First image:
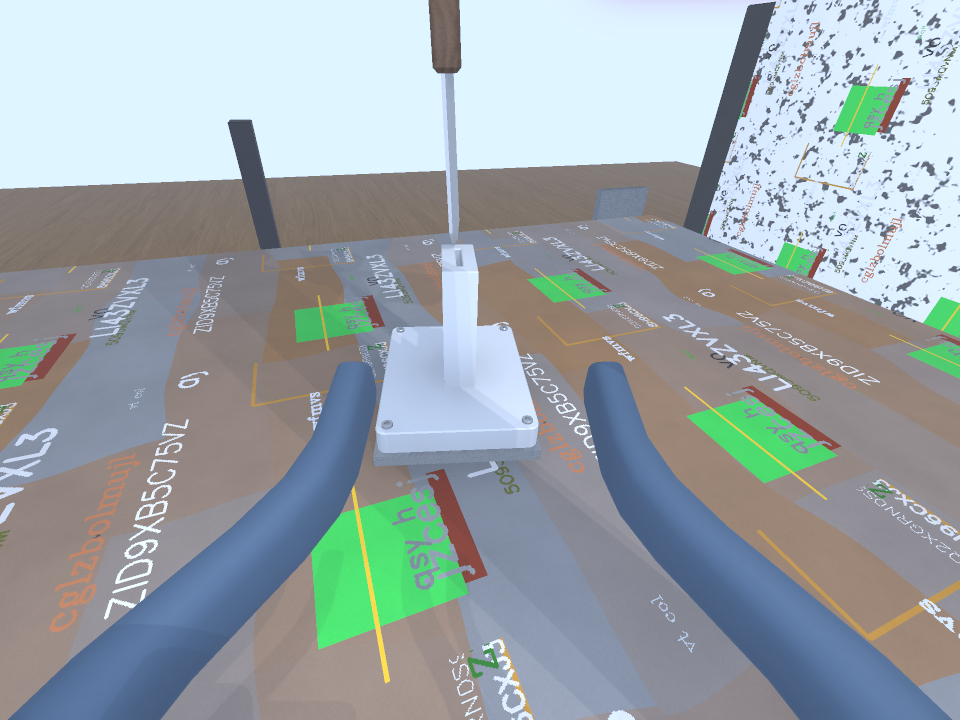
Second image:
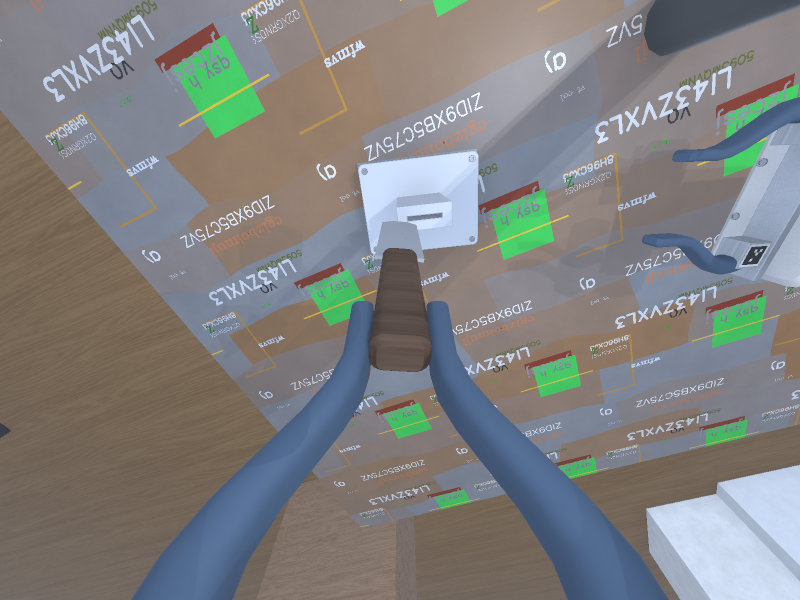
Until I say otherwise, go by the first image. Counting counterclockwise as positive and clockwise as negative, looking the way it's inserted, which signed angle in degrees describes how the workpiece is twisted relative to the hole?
-11°

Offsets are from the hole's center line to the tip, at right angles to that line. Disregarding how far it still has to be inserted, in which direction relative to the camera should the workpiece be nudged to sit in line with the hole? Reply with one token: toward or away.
toward

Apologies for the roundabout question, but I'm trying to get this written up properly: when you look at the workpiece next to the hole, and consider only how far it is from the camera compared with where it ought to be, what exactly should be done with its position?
Move it closer to the camera

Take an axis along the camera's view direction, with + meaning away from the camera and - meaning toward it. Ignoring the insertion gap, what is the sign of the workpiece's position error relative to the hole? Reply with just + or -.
+

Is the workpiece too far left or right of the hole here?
left

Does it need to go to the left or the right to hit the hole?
right

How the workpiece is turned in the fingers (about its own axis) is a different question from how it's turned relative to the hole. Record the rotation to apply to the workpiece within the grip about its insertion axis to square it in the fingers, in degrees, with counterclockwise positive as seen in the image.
+5°

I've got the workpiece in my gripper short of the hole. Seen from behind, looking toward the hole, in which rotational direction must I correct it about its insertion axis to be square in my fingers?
Counter-clockwise

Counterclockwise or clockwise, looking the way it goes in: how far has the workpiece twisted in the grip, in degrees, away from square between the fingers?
clockwise, 5 degrees

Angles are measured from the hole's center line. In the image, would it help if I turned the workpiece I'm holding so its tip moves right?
No

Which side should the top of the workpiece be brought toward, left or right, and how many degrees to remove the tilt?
Right, 2°

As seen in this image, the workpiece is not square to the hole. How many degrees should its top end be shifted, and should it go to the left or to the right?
2 degrees, to the right
